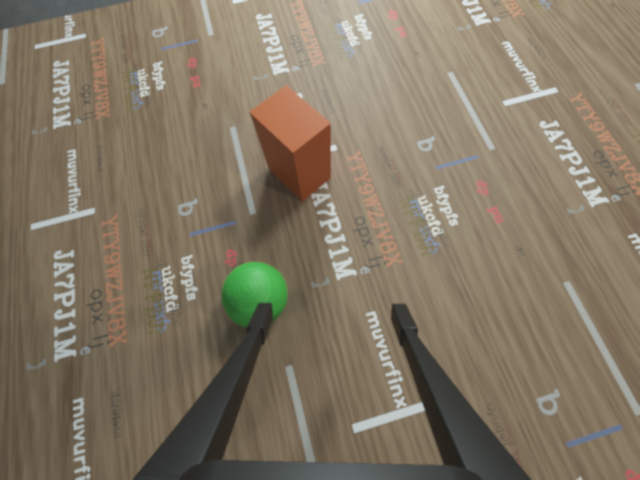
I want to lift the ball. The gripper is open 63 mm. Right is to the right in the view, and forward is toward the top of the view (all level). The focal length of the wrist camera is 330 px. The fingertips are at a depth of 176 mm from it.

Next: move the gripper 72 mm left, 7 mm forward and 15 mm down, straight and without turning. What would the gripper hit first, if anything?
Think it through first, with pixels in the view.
Path of the gripper's tip: [331, 311] to [209, 303]
Height above the table: 66 mm to 51 mm
Nothing is in the way.
Answer: Nothing
